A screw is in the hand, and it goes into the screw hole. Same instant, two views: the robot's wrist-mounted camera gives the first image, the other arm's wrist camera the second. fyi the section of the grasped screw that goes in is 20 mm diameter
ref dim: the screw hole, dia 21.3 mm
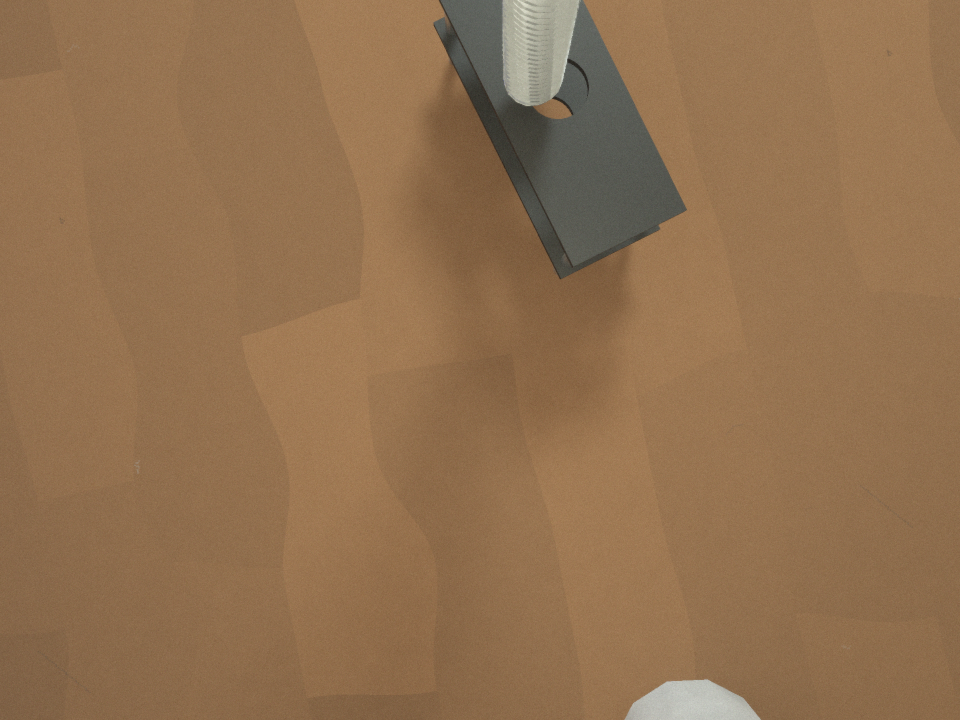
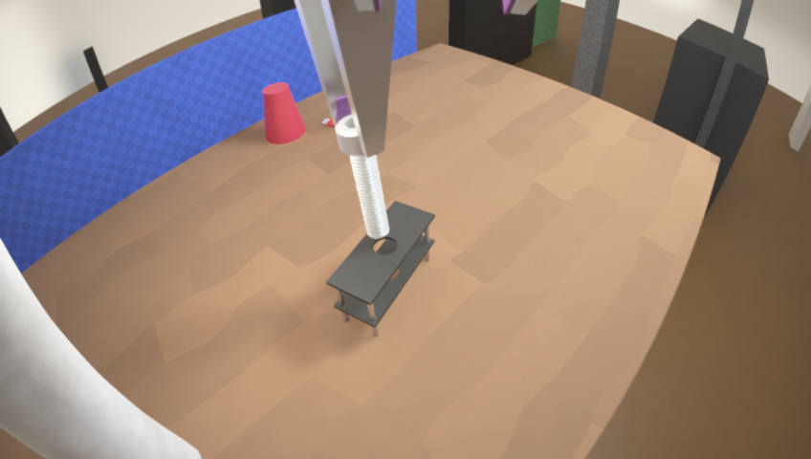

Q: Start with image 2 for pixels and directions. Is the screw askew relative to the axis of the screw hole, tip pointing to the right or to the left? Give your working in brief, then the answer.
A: Tip at (378, 231)
50 mm back along its center line: (369, 186)
If it were straight, that would be at (372, 186)
The difference has a component of 3.8 px to the left
At about 1.28 px/mm, that's 3.8 / 1.28 = 3.0 mm
Its top leans asin(3.0 / 50) = 3° that way, so its tip points to the right
Answer: Right
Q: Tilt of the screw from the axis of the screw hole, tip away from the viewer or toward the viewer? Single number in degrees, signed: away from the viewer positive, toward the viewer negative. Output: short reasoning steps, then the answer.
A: If it were straight, the screw would be seen about 45° from end-on
It's seen about 46° from end-on
Its top leans 46 - 45 = 1° away from the viewer, so its tip points toward the viewer
Answer: -1
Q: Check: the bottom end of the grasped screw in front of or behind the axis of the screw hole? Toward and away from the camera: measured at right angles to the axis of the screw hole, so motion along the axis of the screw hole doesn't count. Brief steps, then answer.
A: Image 2: tip at (378, 231), screw hole at (385, 245)
Image 1: tip at (532, 76), screw hole at (557, 87)
Let g be the gap along the axis, d the offset away from image 2's camera, and s the offset to the right in image 2
s ≈ -4.7 mm
In image 2 it looks 13.2 mm out along the axis: 0.67 g + 0.74 d + 0.01 s = 13.2
In image 1 it looks -9.0 mm across the axis (right is positive): -0.98 d + 0.18 s = -9.0
Solving: g = 10.6 mm, d = 8.3 mm
Answer: Behind
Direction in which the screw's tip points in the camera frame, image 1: [0.04, -0.06, 1.00]
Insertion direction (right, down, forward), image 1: [0.00, -0.01, 1.00]
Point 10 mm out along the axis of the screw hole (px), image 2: (384, 237)
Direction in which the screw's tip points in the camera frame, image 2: [0.10, 0.70, 0.71]
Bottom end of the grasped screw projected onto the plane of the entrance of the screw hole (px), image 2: (379, 239)
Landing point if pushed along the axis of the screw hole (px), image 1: (530, 89)
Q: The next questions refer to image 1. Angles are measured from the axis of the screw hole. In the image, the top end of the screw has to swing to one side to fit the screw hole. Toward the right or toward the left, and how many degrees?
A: Toward the right, 2°
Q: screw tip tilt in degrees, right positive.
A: 2
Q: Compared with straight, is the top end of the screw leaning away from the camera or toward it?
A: Toward
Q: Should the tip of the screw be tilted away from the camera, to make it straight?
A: No
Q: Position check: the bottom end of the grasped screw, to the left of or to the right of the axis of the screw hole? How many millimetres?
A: Left, 9.1 mm
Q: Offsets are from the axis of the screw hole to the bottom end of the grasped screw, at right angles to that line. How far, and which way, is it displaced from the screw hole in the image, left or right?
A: 9.1 mm left
